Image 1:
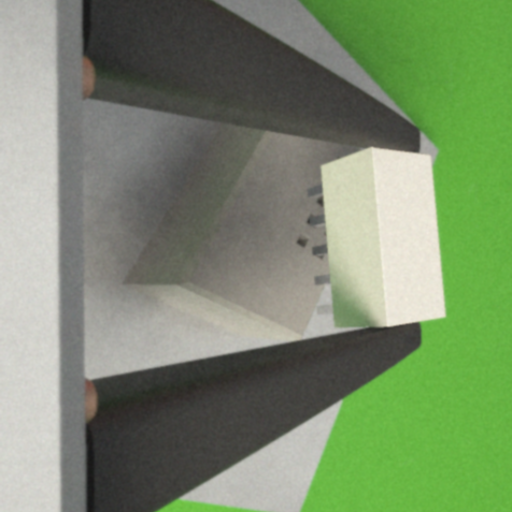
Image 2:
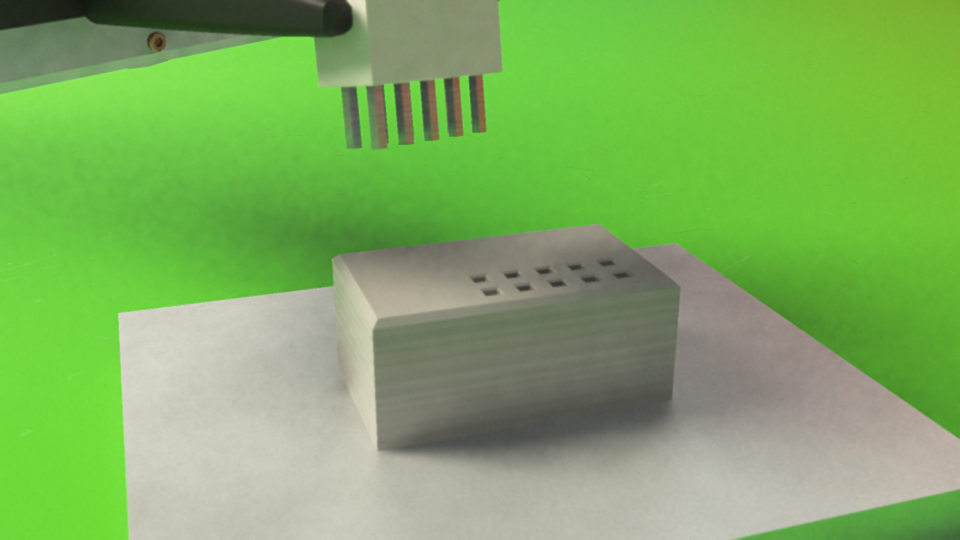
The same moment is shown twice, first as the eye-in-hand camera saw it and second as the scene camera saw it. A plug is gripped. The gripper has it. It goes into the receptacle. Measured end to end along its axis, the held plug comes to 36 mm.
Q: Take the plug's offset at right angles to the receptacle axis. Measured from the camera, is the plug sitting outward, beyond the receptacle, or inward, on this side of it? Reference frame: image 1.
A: Inward

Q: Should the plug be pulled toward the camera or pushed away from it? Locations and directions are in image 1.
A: pushed

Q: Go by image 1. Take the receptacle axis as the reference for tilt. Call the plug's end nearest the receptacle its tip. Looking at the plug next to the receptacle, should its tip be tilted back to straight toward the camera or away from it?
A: Its tip should be tilted back toward the camera.

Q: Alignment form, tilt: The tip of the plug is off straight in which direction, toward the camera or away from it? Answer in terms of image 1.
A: The tip is off straight by 9° away from the camera.

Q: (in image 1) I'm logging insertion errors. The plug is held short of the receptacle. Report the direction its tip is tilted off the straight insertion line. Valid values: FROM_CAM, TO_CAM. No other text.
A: FROM_CAM

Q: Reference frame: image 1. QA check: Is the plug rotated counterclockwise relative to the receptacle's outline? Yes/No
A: Yes

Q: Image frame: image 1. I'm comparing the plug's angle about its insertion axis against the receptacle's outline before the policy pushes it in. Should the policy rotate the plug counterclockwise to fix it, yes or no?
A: No.

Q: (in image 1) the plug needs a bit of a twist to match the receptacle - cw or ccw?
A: cw

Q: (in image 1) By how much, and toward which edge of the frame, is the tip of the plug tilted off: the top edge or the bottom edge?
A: 5° toward the bottom edge

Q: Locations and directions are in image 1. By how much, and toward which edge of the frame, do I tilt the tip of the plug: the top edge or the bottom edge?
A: 5° toward the top edge

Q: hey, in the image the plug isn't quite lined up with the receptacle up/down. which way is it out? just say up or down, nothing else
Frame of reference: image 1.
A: down

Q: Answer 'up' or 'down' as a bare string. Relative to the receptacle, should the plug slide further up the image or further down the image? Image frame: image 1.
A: up
